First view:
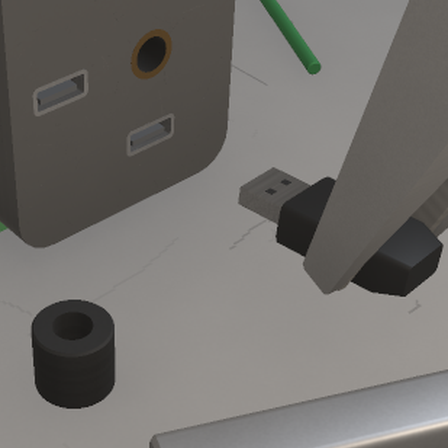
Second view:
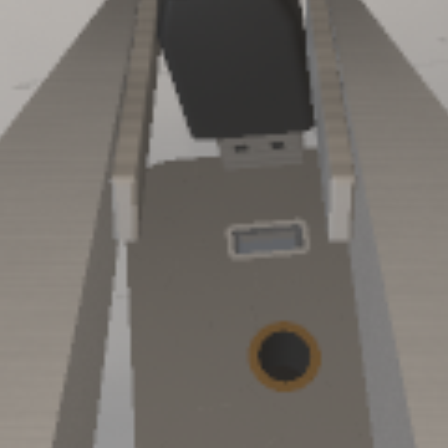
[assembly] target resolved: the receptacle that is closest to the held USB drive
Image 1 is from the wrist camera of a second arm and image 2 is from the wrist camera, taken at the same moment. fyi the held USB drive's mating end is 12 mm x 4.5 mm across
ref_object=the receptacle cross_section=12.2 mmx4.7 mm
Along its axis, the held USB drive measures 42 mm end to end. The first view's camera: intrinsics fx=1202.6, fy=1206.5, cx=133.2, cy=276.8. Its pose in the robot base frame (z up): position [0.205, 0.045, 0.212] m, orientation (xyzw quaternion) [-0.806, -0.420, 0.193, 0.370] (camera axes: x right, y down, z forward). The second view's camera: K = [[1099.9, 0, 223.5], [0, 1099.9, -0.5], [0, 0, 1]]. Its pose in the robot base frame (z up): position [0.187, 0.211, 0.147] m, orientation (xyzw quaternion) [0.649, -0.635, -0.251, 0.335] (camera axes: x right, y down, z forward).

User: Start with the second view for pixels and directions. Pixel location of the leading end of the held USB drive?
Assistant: (264, 154)
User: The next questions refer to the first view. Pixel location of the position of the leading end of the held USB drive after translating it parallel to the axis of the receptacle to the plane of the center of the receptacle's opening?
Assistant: (156, 119)
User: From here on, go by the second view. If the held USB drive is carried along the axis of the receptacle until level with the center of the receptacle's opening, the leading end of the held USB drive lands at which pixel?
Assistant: (260, 258)
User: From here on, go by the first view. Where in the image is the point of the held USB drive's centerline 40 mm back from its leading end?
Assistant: (416, 266)
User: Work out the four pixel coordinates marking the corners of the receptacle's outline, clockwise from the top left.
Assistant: (130, 135), (170, 116), (170, 133), (130, 152)
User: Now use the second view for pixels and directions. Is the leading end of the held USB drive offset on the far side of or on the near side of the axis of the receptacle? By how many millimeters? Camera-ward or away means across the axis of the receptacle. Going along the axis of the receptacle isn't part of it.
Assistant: Near side, 3.8 mm
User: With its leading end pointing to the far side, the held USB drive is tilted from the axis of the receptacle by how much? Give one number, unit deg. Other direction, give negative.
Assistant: 1
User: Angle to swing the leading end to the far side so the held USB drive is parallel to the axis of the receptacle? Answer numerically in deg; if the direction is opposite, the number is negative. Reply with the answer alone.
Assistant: -1
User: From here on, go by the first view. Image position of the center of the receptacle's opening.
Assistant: (150, 134)
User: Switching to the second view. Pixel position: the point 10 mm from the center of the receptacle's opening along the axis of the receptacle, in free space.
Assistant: (269, 210)
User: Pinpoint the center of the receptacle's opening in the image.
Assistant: (268, 239)
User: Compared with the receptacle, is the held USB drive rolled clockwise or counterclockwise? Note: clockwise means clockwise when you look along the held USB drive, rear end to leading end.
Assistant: Clockwise
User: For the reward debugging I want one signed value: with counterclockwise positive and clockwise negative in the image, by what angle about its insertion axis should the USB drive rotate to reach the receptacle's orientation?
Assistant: 6°
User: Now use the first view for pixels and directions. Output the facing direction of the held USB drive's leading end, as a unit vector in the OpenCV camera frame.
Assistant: [-0.75, -0.44, 0.50]
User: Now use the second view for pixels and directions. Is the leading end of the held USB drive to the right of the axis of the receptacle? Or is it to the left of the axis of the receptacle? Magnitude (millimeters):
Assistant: Left, 1.2 mm
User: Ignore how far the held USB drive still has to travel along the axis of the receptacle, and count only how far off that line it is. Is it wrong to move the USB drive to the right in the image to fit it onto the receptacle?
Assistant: No
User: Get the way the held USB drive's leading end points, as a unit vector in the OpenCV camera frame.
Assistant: [0.16, 0.64, 0.75]
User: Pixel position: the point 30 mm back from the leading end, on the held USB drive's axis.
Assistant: (233, 30)
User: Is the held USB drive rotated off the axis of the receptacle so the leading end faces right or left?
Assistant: Right
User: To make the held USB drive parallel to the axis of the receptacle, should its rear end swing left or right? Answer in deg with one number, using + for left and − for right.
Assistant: -9
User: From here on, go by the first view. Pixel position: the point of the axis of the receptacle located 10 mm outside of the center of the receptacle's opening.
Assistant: (178, 154)
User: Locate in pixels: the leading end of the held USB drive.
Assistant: (255, 184)
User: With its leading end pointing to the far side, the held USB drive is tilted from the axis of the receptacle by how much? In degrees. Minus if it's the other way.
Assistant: -7
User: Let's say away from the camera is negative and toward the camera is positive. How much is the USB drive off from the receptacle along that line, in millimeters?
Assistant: +1.2 mm
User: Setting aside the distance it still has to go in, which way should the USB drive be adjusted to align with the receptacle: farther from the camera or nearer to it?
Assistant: Farther
